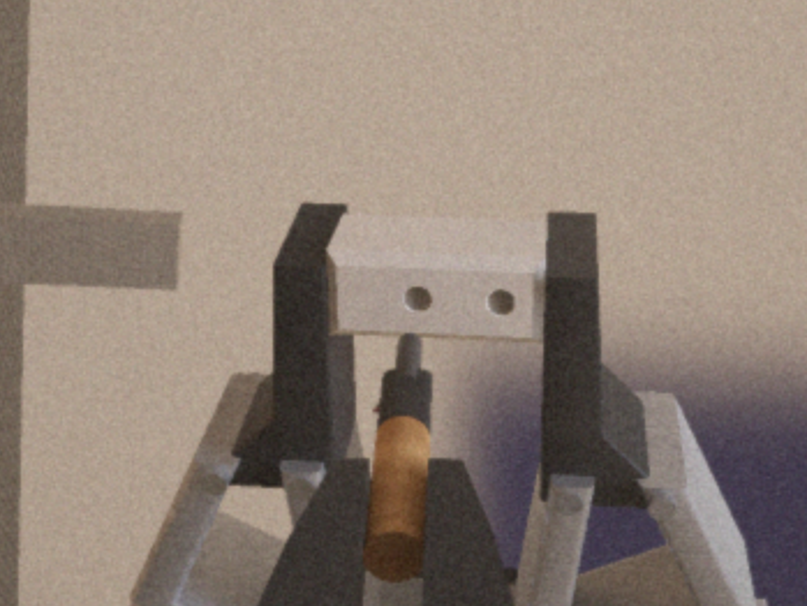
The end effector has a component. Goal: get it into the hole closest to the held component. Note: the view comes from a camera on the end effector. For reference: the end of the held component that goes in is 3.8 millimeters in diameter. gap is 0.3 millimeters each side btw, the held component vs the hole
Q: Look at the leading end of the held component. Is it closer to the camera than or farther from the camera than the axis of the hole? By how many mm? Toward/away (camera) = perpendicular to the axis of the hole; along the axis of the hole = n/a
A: Farther, 4 mm

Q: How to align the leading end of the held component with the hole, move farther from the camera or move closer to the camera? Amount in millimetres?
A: Closer, 4 mm

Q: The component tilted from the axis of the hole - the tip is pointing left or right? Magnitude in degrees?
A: Left, 5 degrees

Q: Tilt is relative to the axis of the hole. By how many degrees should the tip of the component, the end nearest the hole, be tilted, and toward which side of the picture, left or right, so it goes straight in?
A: 5° to the right
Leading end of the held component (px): [409, 342]
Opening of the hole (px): [417, 299]
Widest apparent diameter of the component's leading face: 25 px
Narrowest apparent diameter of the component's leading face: 22 px
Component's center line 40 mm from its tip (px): [397, 516]
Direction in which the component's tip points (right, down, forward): [0.00, -0.34, 0.94]
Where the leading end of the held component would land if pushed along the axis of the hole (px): [415, 321]
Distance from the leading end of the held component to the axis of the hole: 4 mm
